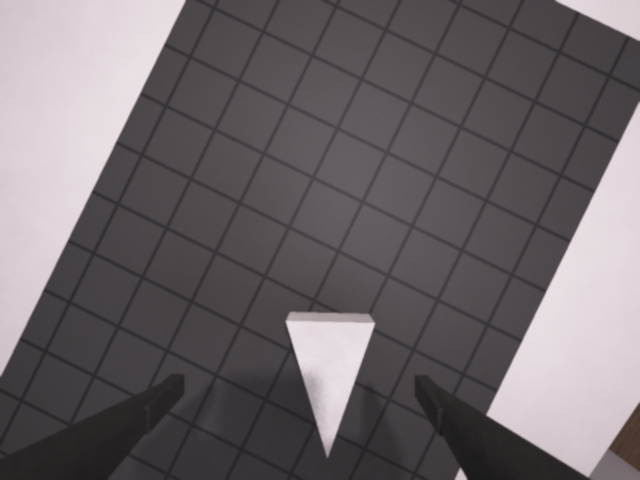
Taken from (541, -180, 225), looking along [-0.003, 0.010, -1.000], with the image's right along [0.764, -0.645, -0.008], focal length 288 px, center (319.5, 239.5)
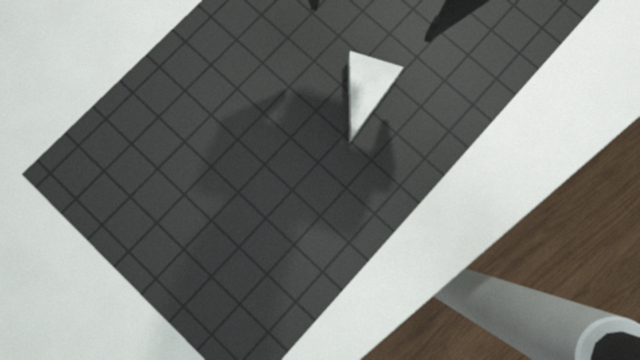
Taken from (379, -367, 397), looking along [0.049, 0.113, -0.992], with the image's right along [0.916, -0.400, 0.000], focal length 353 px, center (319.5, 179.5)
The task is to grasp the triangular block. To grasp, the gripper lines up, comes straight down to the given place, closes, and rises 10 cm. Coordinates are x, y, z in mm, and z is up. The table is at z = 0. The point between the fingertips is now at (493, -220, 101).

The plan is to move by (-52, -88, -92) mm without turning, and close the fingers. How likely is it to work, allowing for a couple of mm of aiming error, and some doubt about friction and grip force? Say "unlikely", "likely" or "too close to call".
unlikely

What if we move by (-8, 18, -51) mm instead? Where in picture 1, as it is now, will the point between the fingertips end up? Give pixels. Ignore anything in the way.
(276, 329)

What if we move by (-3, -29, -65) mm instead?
(331, 371)
